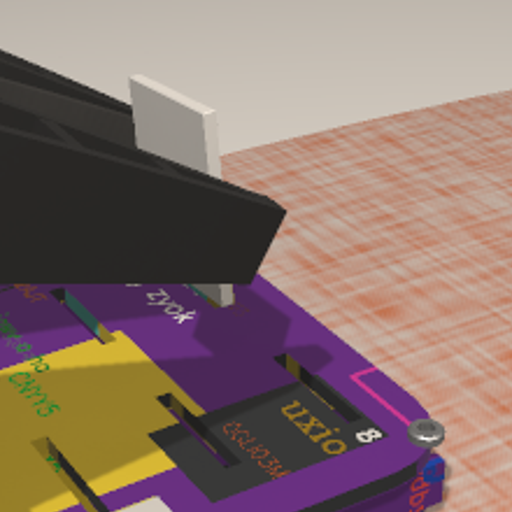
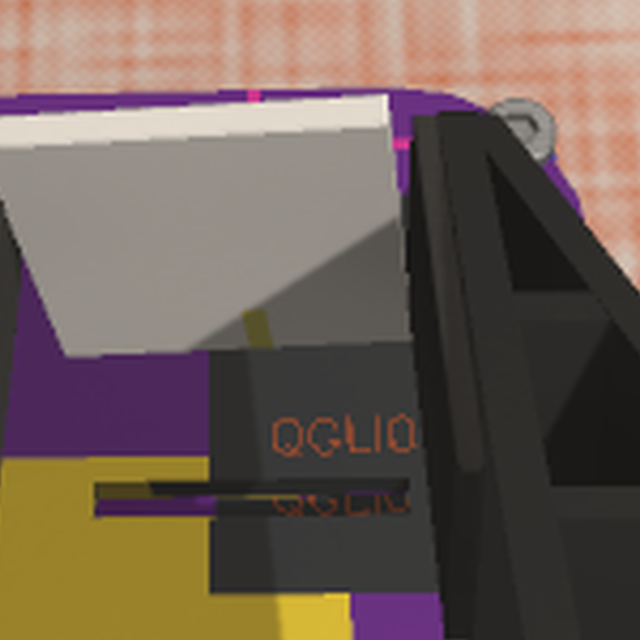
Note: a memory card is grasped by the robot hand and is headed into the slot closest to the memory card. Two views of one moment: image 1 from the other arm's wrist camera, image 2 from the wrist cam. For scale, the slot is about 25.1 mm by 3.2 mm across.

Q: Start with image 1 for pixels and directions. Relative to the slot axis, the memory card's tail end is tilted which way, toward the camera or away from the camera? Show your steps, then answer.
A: If it were straight, the memory card would be seen about 61° from end-on
It's seen about 63° from end-on
Its tail end leans 63 - 61 = 2° away from the camera, so its leading end points toward the camera
Answer: away
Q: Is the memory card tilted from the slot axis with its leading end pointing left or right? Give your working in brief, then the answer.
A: Leading end at (191, 279)
30 mm back along its center line: (171, 104)
If it were straight, that would be at (185, 106)
The difference has a component of 14.6 px left
At about 6.72 px/mm, that's 14.6 / 6.72 = 2.2 mm
Its tail end leans asin(2.2 / 30) = 4° that way, so its leading end points right
Answer: right
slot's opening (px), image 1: (197, 428)
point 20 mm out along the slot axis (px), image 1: (193, 329)
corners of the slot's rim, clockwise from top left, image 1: (154, 397), (170, 392), (242, 462), (225, 468)
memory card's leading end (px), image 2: (238, 335)
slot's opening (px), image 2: (251, 498)
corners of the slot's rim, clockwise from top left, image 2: (93, 481), (409, 476), (410, 514), (92, 519)
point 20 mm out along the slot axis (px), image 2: (243, 393)
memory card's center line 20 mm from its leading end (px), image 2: (205, 210)
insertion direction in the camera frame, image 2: [0.04, 0.48, 0.88]
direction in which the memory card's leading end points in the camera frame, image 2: [0.11, 0.43, 0.89]
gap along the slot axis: 29.5 mm
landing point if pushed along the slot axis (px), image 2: (250, 498)
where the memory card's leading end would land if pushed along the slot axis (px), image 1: (196, 428)
